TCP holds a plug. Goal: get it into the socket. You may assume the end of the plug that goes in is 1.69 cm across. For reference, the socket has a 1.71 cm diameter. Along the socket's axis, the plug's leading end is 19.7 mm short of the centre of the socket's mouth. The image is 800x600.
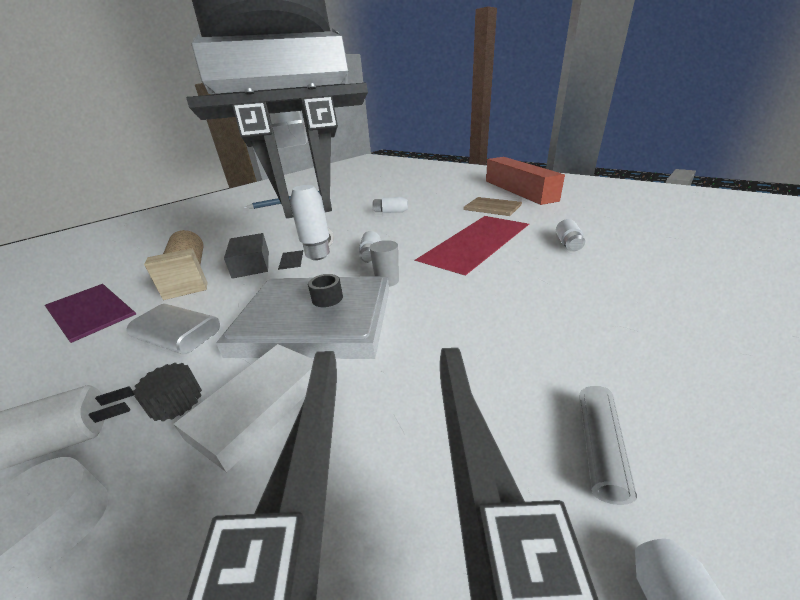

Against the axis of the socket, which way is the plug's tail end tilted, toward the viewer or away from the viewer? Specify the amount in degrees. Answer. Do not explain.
0°
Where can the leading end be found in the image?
(318, 256)
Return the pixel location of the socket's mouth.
(323, 281)
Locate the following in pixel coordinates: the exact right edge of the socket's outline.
(335, 278)
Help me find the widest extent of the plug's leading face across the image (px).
17
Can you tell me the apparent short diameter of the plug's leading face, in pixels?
7
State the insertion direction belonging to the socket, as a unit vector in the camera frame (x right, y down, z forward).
[0.07, 0.84, 0.54]
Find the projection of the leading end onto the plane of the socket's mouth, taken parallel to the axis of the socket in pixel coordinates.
(323, 281)
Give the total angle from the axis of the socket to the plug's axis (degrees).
0
